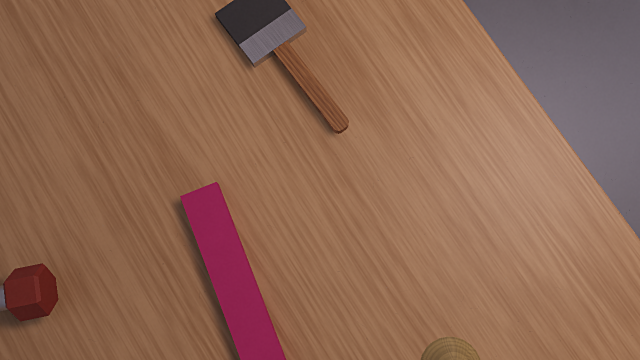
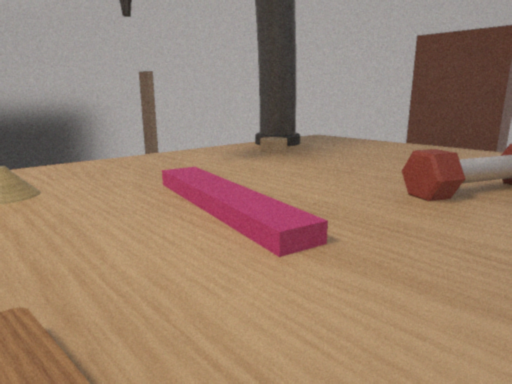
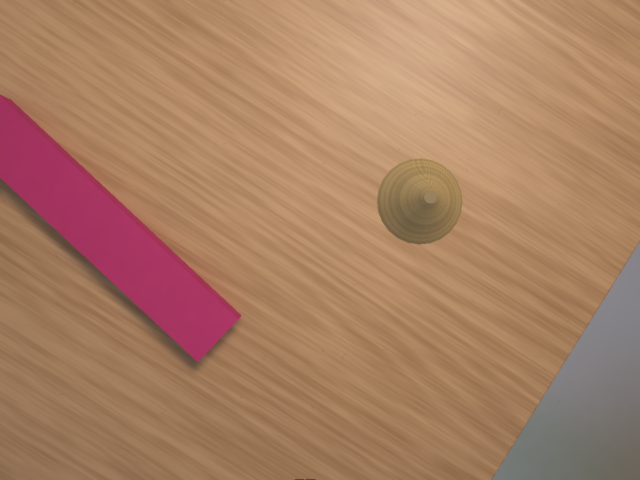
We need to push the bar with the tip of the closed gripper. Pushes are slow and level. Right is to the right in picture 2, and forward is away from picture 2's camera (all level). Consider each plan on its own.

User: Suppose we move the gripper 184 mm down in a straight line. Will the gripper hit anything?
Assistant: Yes.

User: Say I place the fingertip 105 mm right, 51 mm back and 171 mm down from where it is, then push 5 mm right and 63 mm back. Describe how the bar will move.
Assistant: It slides, and turns counterclockwise by about 10° (seen from above).

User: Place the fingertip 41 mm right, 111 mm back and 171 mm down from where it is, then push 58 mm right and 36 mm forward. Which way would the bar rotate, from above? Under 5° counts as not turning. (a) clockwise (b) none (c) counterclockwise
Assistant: a

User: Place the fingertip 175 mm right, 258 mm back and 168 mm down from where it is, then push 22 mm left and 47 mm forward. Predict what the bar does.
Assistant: It slides along with almost no turn.

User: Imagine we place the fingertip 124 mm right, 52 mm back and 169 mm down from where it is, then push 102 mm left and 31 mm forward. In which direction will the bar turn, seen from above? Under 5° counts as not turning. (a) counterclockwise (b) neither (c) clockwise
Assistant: a

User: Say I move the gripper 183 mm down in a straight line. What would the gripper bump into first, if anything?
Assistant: The table

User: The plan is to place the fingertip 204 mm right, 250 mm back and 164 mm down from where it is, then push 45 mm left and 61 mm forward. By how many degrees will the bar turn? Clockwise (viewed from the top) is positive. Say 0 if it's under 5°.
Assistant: 0

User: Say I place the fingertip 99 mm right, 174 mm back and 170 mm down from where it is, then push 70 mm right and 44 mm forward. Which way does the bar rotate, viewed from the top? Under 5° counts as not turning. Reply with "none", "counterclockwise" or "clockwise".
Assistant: counterclockwise

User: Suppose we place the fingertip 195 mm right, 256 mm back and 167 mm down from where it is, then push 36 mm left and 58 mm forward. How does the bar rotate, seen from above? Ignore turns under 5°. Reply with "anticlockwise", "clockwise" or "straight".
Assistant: straight

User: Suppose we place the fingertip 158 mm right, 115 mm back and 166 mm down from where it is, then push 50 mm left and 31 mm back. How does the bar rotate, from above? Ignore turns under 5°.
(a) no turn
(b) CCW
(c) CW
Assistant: c
